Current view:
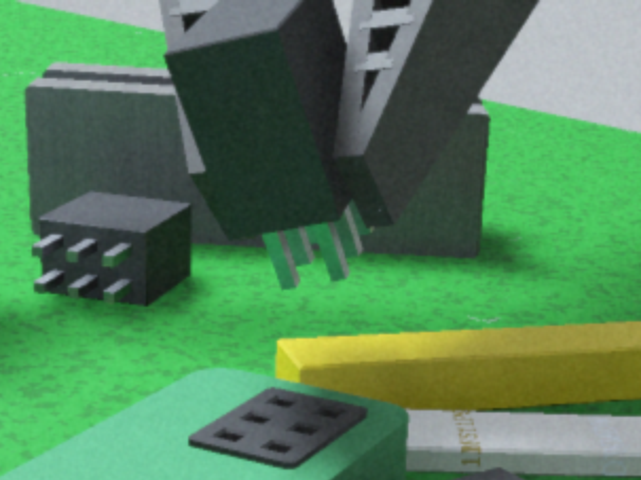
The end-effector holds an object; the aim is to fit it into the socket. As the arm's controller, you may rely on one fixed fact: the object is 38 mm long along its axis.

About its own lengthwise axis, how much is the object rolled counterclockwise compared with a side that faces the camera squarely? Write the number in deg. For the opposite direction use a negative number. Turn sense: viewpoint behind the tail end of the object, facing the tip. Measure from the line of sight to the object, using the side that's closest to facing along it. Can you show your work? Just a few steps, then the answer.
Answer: Across its tip, its midline runs from (298, 263) to (361, 252)
Square to the camera, that would run from (297, 268) to (361, 247)
So it's rolled about 22° clockwise
=> -22
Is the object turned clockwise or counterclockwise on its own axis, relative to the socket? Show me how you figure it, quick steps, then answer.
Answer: Across its tip, its midline runs from (298, 263) to (361, 252)
Matched to the socket, that would run from (300, 260) to (359, 255)
So it's rolled about 11° counterclockwise
=> counterclockwise
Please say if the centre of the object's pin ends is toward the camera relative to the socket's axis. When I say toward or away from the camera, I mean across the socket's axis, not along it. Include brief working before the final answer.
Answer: Tip at (329, 257), socket at (280, 422)
Gap along the axis ≈ 21.1 mm
Pushed straight in, it lands at (324, 386)
Its miss has a component of 37.5 px away from the camera
Scale that way ≈ 2.34 px/mm
Offset = 37.5 / 2.34 = 16.0 mm
=> no
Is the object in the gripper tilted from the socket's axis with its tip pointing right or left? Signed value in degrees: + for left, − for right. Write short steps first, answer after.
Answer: Tip at (329, 257)
30 mm back along its center line: (265, 68)
If it were straight, that would be at (337, 56)
The difference has a component of 71.1 px left
At about 7.0 px/mm, that's 71.1 / 7.0 = 10.2 mm
Its tail end leans asin(10.2 / 30) = 20° that way, so its tip points right
=> -20
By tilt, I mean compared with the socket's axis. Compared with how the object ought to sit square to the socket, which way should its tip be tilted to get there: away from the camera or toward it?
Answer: Toward it
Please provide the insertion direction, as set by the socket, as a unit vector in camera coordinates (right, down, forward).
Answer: [-0.07, 0.91, 0.42]
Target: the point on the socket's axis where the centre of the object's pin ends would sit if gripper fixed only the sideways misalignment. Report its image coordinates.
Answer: (284, 286)
